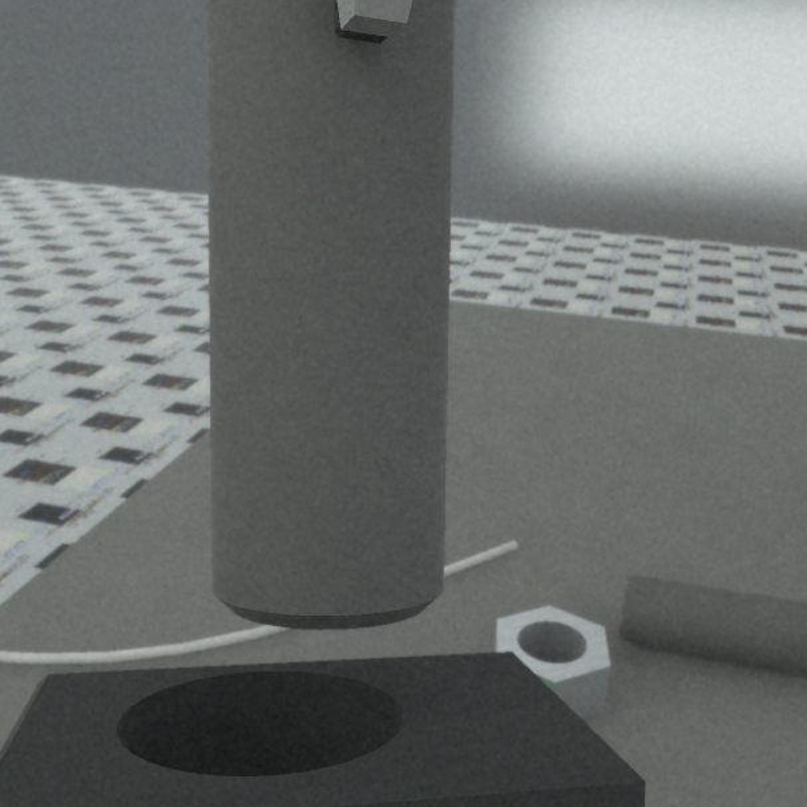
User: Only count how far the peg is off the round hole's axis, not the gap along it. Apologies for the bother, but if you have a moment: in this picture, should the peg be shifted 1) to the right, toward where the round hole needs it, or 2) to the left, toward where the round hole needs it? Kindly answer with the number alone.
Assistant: 2
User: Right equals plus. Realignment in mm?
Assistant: -7 mm
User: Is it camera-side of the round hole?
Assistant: No.
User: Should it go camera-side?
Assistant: Yes.
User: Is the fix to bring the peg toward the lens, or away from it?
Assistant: Toward the lens, 6 mm.
